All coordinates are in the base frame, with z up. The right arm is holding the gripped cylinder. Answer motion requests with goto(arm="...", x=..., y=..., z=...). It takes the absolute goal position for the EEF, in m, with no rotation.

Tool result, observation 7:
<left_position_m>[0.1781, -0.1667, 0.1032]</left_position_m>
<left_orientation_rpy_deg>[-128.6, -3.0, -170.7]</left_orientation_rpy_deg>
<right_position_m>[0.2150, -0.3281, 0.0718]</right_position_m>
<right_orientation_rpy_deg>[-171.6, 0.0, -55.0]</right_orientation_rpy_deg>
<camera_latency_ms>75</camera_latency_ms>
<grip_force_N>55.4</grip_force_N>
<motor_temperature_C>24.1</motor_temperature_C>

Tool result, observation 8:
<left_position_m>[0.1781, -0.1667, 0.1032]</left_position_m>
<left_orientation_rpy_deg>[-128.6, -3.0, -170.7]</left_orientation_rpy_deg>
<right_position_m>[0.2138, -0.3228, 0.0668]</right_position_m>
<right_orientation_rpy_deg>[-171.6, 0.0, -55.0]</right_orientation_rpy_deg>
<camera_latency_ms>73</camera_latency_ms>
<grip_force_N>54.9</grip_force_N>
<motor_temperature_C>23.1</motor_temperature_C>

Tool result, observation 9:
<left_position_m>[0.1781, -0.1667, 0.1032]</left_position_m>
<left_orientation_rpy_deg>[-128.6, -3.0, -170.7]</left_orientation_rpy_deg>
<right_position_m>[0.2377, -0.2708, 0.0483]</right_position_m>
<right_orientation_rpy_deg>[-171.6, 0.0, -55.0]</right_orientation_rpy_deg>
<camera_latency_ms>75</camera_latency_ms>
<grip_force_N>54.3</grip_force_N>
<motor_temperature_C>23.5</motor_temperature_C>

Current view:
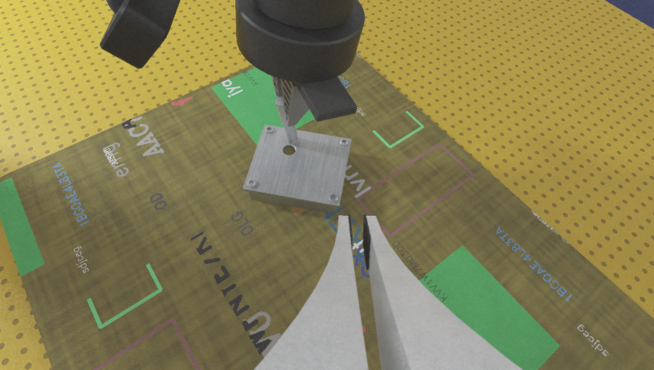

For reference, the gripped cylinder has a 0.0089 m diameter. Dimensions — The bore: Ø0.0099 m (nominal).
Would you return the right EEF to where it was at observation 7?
goto(arm="right", x=0.2150, y=-0.3281, z=0.0718)
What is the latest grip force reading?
54.3 N
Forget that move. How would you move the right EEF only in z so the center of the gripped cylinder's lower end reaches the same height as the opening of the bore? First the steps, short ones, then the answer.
Now at [0.2377, -0.2708, 0.0483]
Move by [0.0000, 0.0000, -0.0035]
x: 0.2377 + 0.0000 = 0.2377
y: -0.2708 + 0.0000 = -0.2708
z: 0.0483 - 0.0035 = 0.0448
=> goto(arm="right", x=0.2377, y=-0.2708, z=0.0448)
